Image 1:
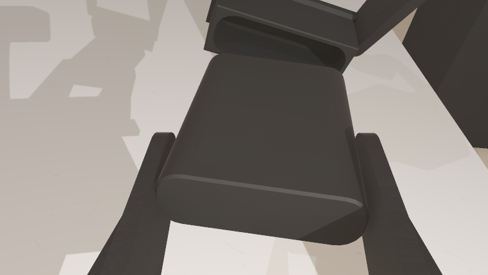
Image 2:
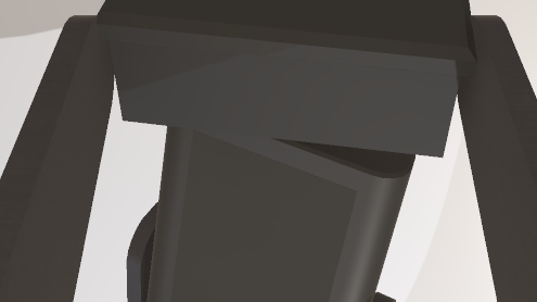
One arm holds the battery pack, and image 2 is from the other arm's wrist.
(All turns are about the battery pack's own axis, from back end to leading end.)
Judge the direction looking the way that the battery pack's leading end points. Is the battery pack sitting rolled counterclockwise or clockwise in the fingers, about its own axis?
clockwise

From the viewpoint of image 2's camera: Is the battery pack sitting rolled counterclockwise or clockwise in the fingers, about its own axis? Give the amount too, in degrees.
counterclockwise, 6°

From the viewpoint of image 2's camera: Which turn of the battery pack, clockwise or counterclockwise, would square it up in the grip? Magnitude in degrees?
clockwise, 6°

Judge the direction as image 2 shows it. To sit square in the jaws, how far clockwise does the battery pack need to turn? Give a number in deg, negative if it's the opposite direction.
6
